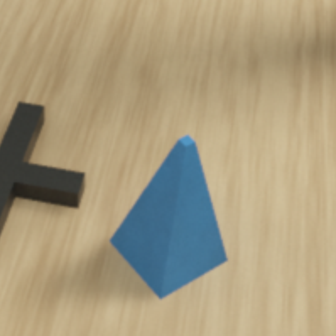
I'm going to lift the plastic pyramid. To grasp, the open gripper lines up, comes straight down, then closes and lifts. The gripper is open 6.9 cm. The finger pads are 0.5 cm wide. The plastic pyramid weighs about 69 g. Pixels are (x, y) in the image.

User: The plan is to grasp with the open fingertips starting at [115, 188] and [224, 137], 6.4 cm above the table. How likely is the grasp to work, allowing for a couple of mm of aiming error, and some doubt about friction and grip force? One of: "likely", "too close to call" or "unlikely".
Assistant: too close to call
